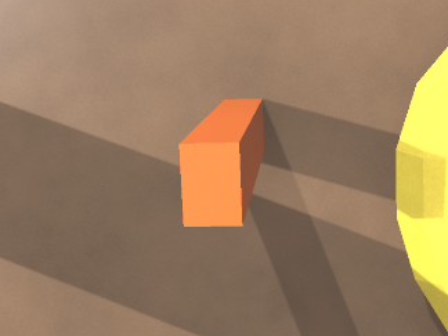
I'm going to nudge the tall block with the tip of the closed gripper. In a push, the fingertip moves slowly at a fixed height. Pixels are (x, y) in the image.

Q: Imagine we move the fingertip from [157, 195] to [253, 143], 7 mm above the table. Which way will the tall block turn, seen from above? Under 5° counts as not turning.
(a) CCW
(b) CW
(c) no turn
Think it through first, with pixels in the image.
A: In the image, it goes mostly right.
The center of mass is at [231, 149]. Projected to the push's height, it's at [243, 128].
The push's line passes below the center of mass.
Pushing right, below the center of mass, turns it counterclockwise.
Answer: a
